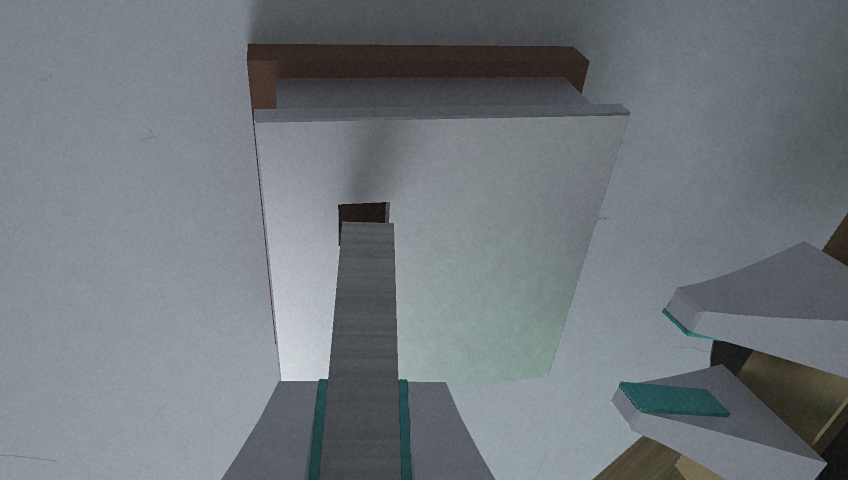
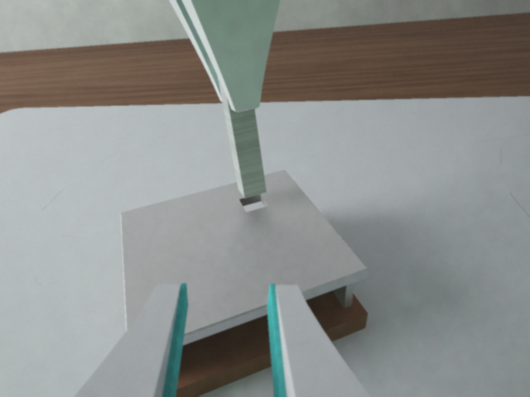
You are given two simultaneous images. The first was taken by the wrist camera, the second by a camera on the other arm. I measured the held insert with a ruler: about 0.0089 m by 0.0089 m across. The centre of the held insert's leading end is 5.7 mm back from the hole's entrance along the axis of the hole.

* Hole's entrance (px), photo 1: (363, 224)
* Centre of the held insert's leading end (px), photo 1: (367, 242)
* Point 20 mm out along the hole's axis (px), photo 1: (380, 297)
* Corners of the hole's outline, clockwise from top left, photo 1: (338, 204), (390, 201), (387, 242), (338, 245)
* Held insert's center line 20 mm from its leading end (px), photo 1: (365, 324)
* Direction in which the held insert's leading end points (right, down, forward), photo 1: [-0.06, -0.60, 0.80]
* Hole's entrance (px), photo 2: (253, 202)
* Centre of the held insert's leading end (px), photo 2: (252, 190)
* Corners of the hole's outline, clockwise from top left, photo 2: (239, 199), (260, 193), (268, 205), (246, 212)
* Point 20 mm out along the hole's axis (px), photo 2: (248, 159)
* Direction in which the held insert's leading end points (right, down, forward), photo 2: [0.13, 0.87, 0.47]
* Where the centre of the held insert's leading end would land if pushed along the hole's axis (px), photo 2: (253, 202)
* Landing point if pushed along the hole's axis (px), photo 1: (363, 224)

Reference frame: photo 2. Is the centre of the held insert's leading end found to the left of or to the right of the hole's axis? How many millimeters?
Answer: 0 mm

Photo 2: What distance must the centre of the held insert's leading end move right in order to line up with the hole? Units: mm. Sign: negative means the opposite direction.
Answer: 0

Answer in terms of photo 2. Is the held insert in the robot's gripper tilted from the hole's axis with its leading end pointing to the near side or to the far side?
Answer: Near side

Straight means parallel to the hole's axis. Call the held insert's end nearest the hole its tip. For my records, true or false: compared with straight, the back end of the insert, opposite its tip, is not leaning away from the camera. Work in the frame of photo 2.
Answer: False

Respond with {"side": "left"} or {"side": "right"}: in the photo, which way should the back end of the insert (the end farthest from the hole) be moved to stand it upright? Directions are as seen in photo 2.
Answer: {"side": "right"}

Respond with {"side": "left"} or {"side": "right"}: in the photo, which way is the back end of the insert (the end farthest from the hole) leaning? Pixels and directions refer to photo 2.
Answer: {"side": "left"}
